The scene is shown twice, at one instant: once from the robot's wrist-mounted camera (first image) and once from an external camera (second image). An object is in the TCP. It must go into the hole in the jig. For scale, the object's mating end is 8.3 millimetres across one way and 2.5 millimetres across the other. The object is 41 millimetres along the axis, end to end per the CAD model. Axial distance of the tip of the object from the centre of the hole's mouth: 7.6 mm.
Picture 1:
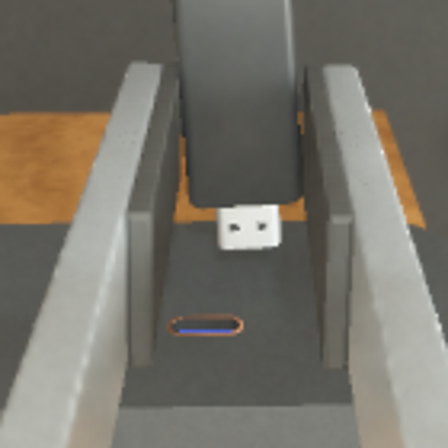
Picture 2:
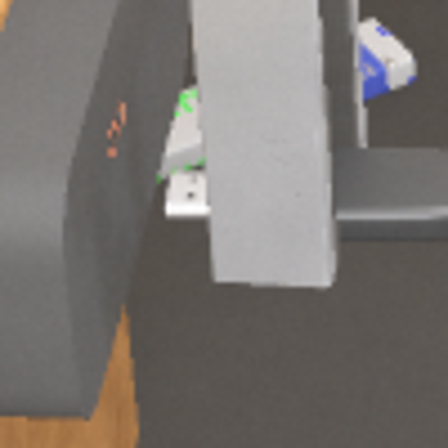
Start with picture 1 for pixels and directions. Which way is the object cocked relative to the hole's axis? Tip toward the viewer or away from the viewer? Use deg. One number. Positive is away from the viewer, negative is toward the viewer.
0

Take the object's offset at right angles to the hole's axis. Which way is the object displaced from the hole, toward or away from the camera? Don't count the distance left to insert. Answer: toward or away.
away

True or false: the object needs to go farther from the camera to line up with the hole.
False

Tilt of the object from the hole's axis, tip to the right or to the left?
Right

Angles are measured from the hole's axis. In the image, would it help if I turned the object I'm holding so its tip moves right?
No

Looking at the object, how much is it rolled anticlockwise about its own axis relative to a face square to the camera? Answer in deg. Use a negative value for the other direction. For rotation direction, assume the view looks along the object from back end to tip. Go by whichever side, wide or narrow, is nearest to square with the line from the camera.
-2

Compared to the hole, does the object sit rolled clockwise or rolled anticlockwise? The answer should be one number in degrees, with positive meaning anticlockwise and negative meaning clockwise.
0
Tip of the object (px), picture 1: (249, 244)
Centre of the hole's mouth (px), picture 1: (205, 325)
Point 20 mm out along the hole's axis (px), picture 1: (201, 181)
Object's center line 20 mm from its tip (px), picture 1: (240, 104)
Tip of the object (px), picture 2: (168, 195)
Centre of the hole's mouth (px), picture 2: (115, 127)
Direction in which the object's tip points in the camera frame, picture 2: [-1.00, 0.00, 0.04]
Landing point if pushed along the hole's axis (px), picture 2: (112, 193)
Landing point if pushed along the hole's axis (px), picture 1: (250, 295)
